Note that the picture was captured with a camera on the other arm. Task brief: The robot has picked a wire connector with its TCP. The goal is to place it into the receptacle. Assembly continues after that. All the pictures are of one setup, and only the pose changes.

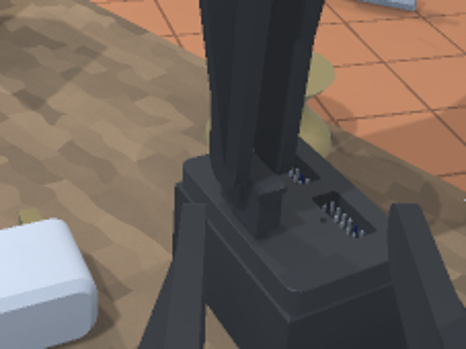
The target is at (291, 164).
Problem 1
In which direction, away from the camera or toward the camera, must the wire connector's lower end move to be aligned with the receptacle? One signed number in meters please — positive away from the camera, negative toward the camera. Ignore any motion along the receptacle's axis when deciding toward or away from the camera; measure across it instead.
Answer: 0.031
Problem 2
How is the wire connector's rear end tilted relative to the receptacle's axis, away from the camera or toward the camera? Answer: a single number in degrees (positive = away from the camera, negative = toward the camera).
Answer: -2
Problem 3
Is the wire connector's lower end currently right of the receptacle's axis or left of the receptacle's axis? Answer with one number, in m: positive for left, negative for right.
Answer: 0.012
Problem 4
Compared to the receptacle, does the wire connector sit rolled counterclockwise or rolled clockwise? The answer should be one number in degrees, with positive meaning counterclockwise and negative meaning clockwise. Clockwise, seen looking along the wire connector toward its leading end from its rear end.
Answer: 0

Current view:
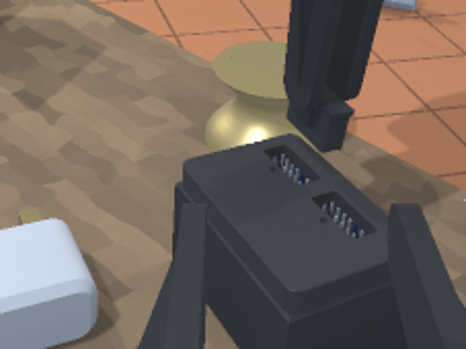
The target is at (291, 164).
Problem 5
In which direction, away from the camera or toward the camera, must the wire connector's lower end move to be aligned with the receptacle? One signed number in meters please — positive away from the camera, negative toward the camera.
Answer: -0.001
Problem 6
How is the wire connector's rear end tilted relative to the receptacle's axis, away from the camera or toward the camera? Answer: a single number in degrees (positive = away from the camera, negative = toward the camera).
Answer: -1
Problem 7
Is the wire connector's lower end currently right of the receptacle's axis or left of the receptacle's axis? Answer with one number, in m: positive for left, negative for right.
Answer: -0.006
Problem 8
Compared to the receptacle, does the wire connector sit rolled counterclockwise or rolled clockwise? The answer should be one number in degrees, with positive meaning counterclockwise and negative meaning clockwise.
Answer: 0

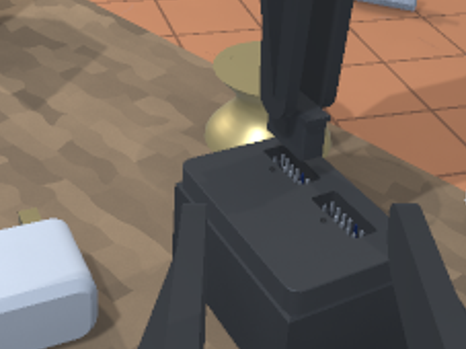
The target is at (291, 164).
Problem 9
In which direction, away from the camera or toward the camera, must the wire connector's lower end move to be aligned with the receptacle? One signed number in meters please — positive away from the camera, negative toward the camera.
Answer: 0.000
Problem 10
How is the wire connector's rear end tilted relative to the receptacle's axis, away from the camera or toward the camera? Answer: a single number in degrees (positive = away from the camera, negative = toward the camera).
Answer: 0
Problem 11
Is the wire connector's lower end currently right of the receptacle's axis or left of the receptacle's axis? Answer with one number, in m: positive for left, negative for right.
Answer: 0.000
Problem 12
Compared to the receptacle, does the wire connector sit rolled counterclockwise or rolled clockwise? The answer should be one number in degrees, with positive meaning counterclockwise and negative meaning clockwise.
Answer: 0

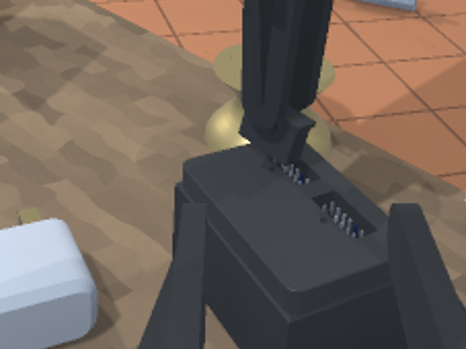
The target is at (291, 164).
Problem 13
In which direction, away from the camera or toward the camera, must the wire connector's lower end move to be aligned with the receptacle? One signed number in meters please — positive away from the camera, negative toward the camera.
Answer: -0.002
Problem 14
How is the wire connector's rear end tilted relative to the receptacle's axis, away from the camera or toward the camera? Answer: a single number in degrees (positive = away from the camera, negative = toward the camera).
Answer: 2
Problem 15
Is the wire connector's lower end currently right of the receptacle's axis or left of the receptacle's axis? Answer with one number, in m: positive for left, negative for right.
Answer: 0.008
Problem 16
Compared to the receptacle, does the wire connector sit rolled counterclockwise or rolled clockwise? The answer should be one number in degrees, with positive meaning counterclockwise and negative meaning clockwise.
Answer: 18

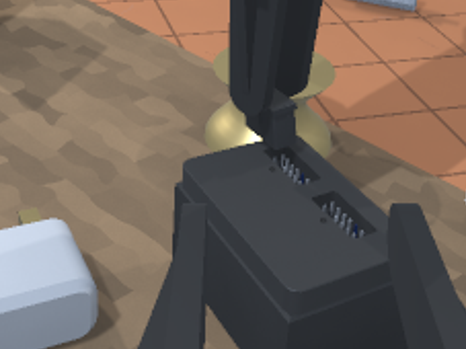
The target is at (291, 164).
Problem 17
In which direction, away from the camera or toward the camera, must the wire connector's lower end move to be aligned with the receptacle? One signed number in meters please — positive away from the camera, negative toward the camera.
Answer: -0.012
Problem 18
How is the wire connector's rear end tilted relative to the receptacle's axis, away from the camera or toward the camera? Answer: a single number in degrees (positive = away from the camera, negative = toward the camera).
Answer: 1
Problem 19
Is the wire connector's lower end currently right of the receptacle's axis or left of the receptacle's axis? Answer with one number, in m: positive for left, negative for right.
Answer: 0.008
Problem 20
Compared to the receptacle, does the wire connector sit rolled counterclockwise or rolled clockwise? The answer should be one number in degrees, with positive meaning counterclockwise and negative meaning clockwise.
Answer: -2

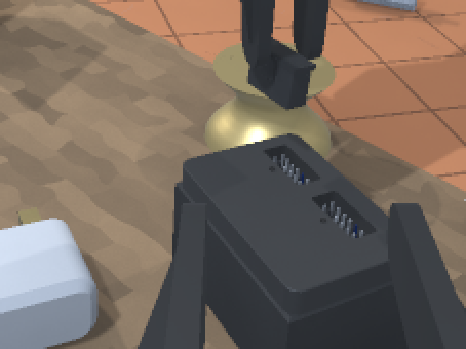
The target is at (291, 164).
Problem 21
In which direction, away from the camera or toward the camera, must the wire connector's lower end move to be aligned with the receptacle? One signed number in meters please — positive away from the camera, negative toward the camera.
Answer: -0.009
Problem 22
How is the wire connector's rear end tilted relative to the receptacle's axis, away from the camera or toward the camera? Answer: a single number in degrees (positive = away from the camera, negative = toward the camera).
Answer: 2
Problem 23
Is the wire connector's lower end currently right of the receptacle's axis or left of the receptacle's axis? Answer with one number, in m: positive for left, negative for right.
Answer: 0.007
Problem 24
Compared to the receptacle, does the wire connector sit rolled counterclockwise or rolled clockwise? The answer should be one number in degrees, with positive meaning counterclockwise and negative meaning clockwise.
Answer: 7

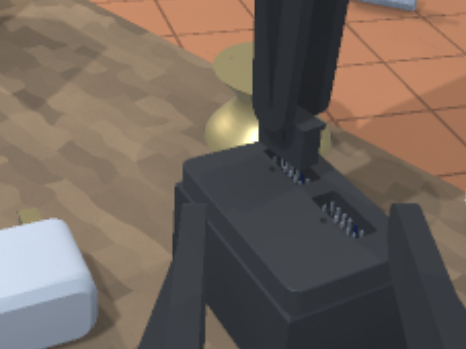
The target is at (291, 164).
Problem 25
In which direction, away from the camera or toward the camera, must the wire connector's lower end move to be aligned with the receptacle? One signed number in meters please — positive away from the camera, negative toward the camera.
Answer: 0.002
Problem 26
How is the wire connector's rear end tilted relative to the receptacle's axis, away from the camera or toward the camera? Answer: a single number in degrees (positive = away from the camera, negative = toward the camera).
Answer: 0
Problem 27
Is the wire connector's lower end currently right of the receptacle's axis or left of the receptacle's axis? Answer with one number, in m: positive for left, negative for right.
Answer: 0.002
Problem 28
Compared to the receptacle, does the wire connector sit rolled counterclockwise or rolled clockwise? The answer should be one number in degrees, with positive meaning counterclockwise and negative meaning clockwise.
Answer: 7

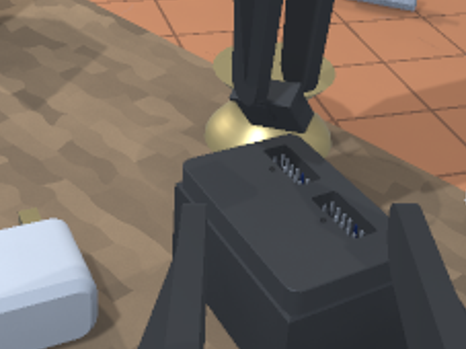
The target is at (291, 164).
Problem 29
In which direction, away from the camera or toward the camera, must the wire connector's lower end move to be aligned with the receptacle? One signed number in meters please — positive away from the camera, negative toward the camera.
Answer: -0.001
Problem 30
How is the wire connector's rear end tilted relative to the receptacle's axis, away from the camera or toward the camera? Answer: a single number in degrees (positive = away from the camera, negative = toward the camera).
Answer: -24
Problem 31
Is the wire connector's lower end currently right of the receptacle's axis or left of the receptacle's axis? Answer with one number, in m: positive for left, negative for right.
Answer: 0.005
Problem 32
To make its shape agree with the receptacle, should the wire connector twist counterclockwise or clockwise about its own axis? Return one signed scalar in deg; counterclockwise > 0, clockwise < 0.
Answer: -29
